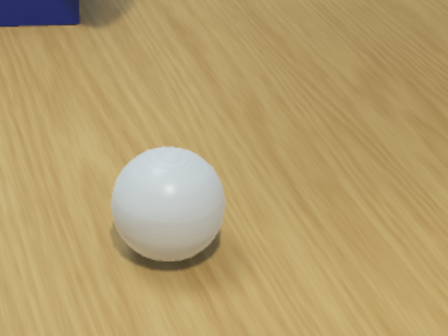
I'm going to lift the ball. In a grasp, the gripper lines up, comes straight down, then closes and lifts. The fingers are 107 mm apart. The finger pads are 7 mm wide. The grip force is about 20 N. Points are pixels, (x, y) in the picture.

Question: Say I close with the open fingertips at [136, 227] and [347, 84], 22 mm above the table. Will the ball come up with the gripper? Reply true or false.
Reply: false
